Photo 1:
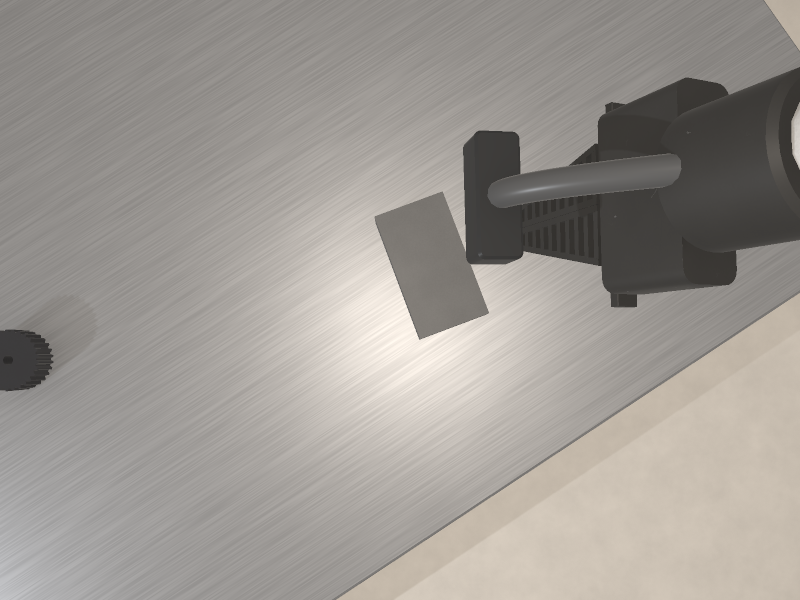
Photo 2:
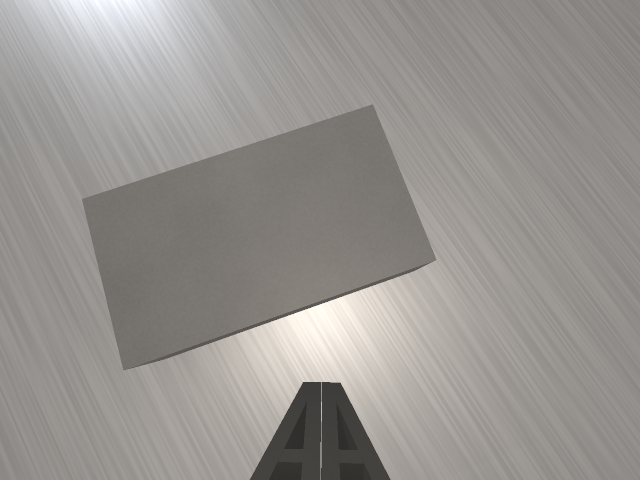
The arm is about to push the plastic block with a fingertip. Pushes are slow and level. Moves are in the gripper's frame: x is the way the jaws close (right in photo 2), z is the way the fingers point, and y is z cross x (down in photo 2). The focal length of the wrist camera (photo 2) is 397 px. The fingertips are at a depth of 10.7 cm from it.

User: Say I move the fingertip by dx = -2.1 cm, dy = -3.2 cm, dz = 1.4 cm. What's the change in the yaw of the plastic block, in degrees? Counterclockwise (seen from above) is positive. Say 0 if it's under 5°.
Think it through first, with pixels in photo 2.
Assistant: The push goes from (321, 402) to (250, 270).
In photo 2, it goes mostly up.
The center of mass is at (263, 238).
The push's line passes left of the center of mass.
Pushing up, left of the center of mass, turns it clockwise.
Answer: -17

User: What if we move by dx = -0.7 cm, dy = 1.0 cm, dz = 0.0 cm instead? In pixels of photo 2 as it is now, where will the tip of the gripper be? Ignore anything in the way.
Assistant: (297, 434)

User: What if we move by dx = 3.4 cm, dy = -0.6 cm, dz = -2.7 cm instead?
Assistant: (492, 465)
